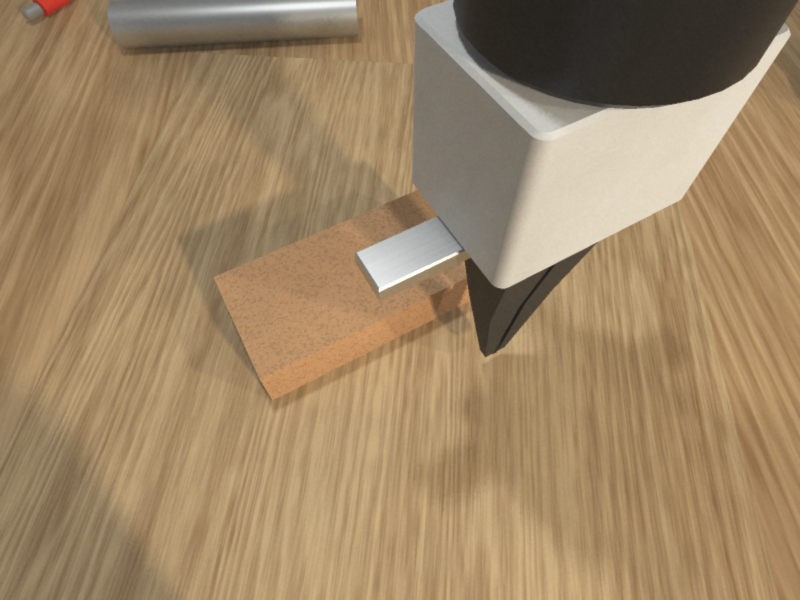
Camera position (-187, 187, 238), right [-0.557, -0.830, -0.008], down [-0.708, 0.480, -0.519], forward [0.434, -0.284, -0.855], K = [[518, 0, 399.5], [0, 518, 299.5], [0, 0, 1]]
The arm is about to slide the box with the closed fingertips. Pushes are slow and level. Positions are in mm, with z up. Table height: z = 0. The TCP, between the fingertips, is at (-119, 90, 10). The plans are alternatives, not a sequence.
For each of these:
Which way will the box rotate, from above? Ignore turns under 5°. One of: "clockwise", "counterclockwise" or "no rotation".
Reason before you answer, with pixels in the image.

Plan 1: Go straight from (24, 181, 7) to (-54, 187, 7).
Center of mass: (351, 287)
Path: (203, 242) to (253, 352)
Looking along the push, its line passes 58 mm right of the center of mass.
Pushing on the right turns it counterclockwise.
Answer: counterclockwise

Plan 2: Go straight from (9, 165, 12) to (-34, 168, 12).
Center of mass: (351, 287)
Path: (238, 242) to (267, 300)
Looking along the push, its line passes 41 mm right of the center of mass.
Pushing on the right turns it counterclockwise.
Answer: counterclockwise

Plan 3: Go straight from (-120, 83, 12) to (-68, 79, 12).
Center of mass: (351, 287)
Path: (504, 342) to (447, 265)
Looking along the push, its line passes 51 mm right of the center of mass.
Pushing on the right turns it counterclockwise.
Answer: counterclockwise

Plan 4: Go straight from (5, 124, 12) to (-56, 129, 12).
Center of mass: (351, 287)
Path: (306, 214) to (354, 293)
The line of the push goes through the center of mass.
That leaves almost no lever to turn it.
Answer: no rotation

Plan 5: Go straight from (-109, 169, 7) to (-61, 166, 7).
Center of mass: (351, 287)
Path: (340, 424) to (298, 341)
Looking along the push, its line passes 36 mm left of the center of mass.
Pushing on the left turns it clockwise.
Answer: clockwise

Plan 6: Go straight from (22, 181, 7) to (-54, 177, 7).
Center of mass: (351, 287)
Path: (204, 244) to (271, 342)
Looking along the push, its line passes 48 mm right of the center of mass.
Pushing on the right turns it counterclockwise.
Answer: counterclockwise

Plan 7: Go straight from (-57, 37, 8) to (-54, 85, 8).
Center of mass: (351, 287)
Path: (495, 222) to (422, 257)
Looking along the push, its line passes 1 mm right of the center of mass.
That leaves almost no lever to turn it.
Answer: no rotation

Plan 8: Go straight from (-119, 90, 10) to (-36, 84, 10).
Center of mass: (351, 287)
Path: (491, 349) to (406, 231)
Looking along the push, its line passes 44 mm right of the center of mass.
Pushing on the right turns it counterclockwise.
Answer: counterclockwise
